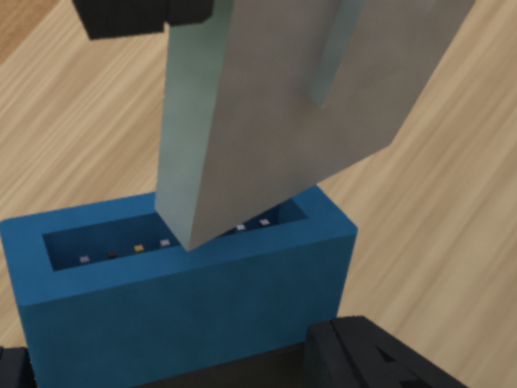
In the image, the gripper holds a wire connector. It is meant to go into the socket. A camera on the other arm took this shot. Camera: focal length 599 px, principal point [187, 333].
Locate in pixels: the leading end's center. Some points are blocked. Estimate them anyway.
[277, 177]

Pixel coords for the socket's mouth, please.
[177, 226]

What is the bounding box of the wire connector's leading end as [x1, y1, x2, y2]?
[154, 111, 389, 254]

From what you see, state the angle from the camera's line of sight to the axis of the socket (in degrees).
56°

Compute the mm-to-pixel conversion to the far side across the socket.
6.4

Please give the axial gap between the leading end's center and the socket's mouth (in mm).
3.4 mm

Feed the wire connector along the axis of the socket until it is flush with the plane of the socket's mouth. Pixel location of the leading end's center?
[273, 209]

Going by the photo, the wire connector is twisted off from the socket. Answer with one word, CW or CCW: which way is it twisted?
CCW

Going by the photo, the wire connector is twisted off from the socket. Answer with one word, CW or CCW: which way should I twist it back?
CW

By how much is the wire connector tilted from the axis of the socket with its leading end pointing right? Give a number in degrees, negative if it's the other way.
-7

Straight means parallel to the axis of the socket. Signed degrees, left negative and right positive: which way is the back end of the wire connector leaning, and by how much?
+7°

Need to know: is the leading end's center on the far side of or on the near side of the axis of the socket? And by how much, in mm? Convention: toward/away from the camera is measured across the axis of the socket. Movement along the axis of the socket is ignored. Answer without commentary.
Far side, 3.5 mm

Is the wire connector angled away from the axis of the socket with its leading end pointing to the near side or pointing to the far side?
Far side

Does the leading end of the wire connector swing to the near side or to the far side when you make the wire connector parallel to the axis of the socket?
Near side
